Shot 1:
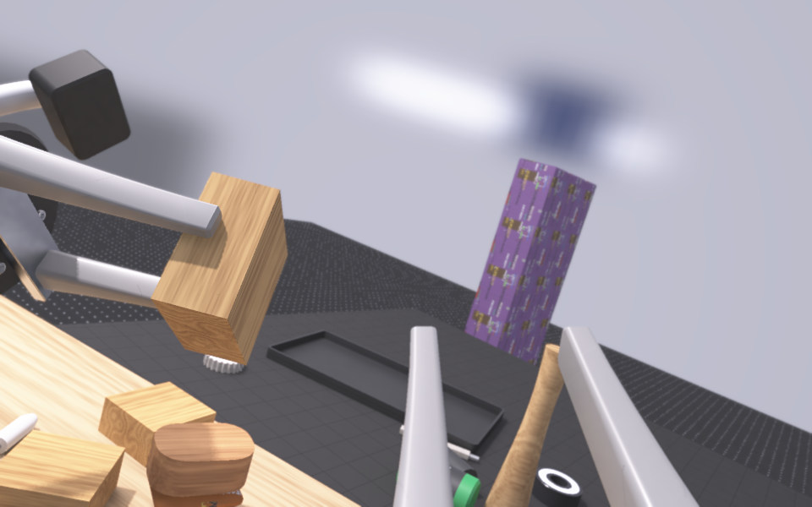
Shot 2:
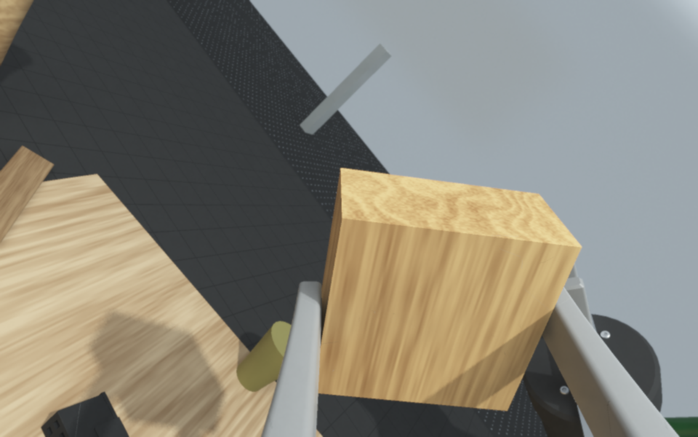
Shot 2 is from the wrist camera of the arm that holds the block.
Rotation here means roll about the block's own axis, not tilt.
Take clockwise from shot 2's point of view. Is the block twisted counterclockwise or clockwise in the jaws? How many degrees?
Clockwise, 8.3°

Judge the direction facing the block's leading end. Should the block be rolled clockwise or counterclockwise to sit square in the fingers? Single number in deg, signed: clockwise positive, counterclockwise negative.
8.3

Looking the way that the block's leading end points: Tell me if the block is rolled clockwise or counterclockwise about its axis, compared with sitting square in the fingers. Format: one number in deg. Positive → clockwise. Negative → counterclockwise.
8.3

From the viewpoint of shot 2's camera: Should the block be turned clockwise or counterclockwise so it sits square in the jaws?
Counterclockwise
